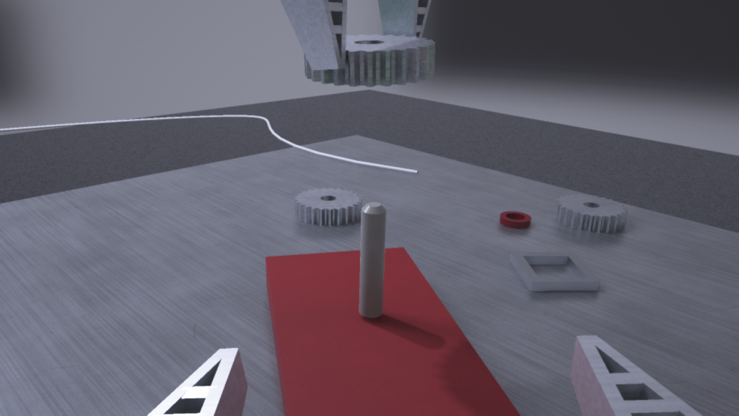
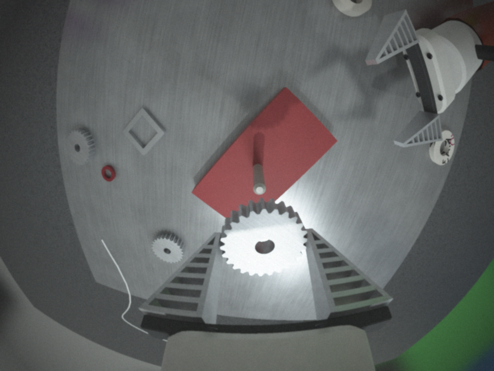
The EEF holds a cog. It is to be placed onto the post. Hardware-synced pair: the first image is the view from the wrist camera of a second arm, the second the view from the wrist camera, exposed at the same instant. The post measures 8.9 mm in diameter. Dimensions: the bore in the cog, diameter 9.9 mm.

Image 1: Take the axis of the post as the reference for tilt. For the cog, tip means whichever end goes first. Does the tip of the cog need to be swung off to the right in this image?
No.
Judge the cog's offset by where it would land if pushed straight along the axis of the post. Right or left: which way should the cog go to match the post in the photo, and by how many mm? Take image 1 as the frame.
Right, 2.8 mm
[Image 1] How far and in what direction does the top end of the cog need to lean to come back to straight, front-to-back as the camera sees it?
3° away from the camera
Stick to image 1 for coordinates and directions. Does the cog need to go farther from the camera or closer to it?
Closer to the camera, by 1.9 mm.
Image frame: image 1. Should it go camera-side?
Yes.
